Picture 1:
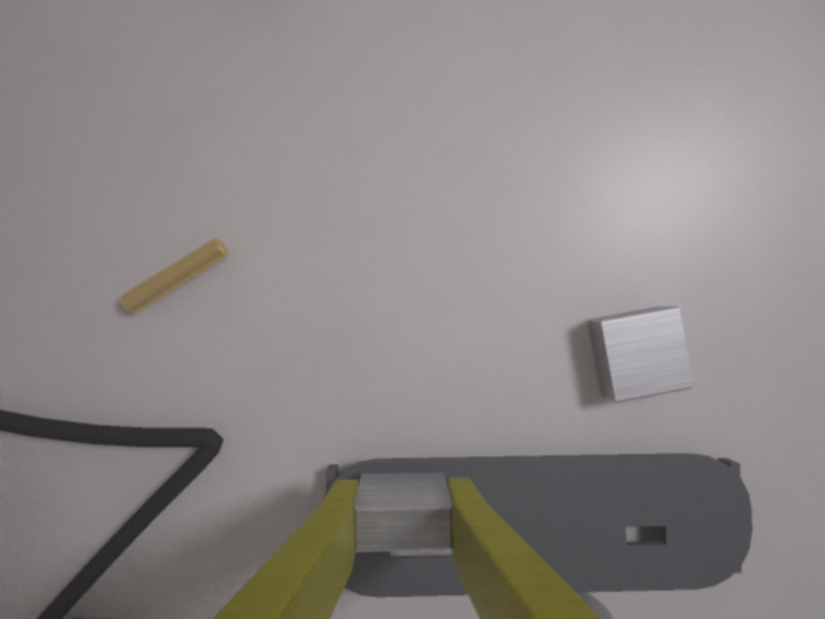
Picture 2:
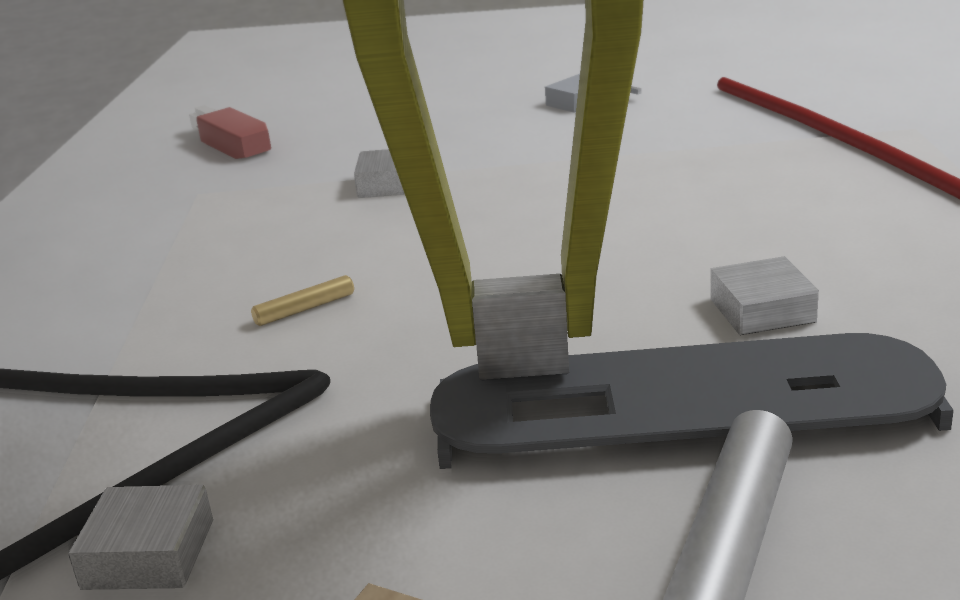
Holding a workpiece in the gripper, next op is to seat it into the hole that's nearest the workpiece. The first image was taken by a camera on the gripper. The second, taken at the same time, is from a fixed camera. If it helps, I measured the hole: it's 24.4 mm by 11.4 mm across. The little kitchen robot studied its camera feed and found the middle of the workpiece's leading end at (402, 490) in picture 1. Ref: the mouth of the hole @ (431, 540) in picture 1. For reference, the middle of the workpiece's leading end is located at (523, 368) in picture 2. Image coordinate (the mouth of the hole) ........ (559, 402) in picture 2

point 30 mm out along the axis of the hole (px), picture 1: (440, 604)
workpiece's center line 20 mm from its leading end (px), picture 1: (403, 520)
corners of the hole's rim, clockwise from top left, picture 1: (390, 522), (472, 520), (472, 558), (390, 560)
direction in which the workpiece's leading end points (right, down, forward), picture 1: [-0.03, 0.01, 1.00]
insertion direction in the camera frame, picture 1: [-0.03, 0.00, 1.00]
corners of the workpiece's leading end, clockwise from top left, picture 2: (481, 362), (564, 356), (566, 374), (482, 380)
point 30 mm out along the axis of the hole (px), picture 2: (553, 298)
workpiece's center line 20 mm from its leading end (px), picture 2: (518, 301)
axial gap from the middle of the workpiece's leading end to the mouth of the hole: 1.7 mm
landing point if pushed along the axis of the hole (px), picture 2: (523, 373)
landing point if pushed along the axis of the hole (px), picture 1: (402, 488)
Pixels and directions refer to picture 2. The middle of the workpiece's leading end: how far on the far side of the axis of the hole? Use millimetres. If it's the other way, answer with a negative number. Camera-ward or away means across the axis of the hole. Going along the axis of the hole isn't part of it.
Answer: 15.4
